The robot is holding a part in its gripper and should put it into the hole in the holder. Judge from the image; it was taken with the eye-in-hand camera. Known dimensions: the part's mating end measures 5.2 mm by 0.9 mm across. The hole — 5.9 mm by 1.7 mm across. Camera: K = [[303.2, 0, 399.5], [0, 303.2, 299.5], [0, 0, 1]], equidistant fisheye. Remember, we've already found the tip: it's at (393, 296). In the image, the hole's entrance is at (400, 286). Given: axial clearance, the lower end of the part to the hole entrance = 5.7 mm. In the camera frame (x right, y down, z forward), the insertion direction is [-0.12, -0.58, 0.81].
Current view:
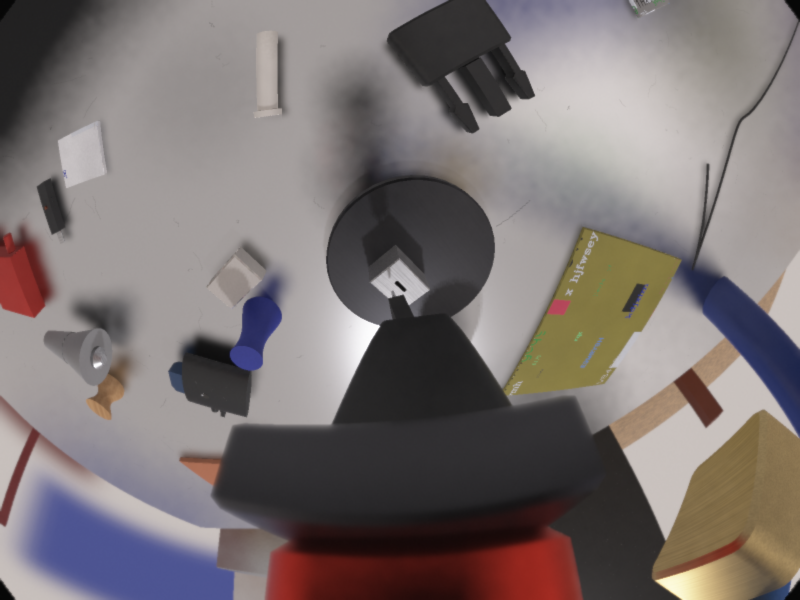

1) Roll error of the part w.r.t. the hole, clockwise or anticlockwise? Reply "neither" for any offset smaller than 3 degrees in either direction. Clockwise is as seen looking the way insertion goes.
clockwise
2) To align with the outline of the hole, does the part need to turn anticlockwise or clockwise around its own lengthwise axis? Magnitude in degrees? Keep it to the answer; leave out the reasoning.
32 degrees anticlockwise
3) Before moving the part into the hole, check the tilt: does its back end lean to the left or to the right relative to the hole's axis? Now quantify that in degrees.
7 degrees right
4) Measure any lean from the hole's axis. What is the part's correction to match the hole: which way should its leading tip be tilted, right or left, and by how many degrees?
Right, 7 degrees
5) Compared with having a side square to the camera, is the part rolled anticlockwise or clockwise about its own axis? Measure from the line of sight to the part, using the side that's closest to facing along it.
clockwise
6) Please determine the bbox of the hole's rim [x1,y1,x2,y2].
[394, 280, 406, 291]
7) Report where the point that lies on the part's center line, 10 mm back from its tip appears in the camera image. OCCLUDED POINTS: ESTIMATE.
(400, 312)
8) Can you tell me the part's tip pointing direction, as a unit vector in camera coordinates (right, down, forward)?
[-0.24, -0.53, 0.81]
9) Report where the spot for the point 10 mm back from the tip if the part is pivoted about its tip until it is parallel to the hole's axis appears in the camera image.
(396, 314)
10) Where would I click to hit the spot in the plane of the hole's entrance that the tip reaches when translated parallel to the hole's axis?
(391, 287)
